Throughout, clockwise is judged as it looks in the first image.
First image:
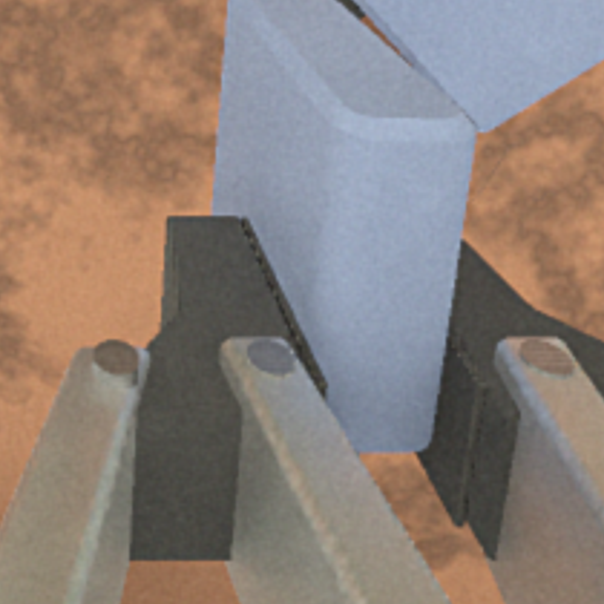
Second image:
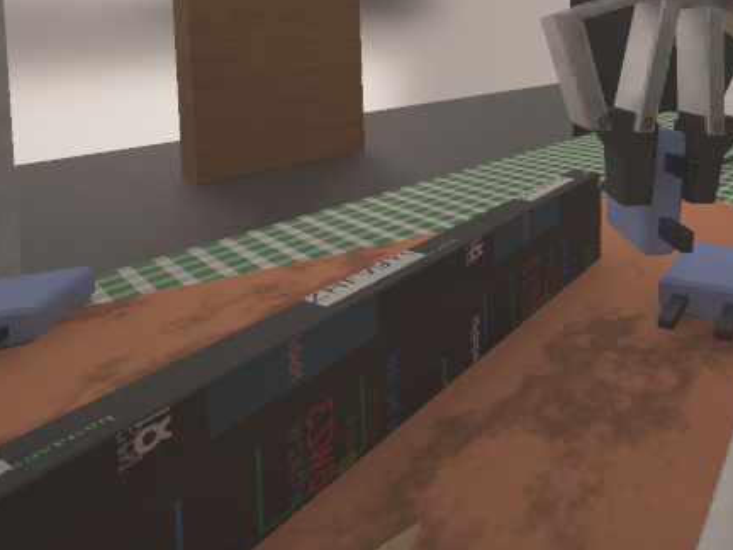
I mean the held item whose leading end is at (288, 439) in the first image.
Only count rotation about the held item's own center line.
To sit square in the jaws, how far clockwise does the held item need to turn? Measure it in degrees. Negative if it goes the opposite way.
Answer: 0
